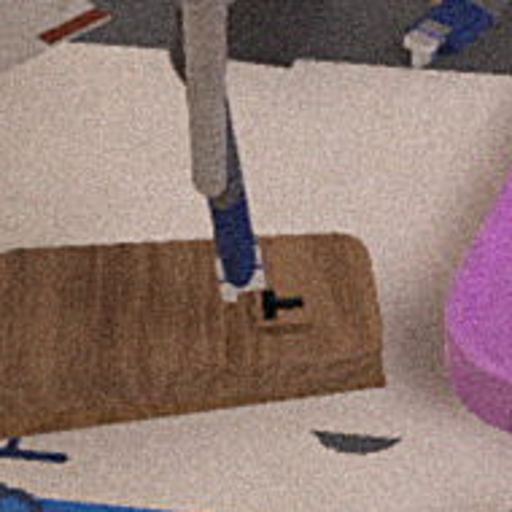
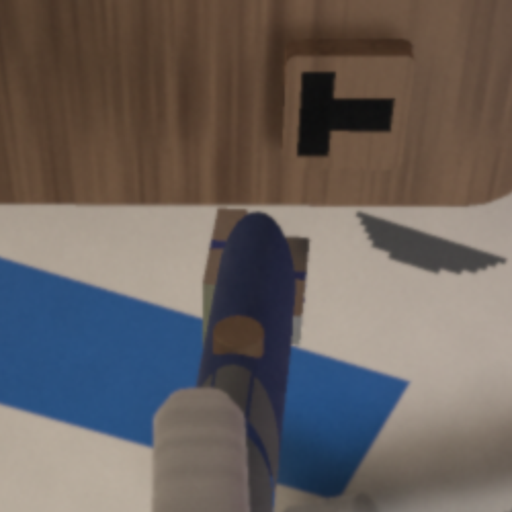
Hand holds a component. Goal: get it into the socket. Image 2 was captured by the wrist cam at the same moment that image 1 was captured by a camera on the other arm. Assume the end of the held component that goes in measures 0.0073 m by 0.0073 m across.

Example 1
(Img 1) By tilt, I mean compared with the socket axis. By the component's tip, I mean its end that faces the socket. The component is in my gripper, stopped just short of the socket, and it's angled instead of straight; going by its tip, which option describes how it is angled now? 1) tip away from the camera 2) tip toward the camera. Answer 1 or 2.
2
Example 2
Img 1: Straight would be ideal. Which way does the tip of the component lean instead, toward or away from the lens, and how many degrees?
Toward the lens, 2°
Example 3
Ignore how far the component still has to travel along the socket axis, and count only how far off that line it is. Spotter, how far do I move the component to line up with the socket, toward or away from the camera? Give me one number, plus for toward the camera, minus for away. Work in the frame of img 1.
-5.6 mm
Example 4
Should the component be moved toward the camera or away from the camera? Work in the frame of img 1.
away from the camera
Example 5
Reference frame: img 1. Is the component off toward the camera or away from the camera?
toward the camera
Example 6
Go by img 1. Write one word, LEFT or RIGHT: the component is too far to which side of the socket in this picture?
LEFT
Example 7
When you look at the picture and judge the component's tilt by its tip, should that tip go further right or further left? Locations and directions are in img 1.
The tip should go further left.
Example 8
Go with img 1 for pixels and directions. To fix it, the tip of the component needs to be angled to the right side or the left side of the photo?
It needs to be angled to the left side.
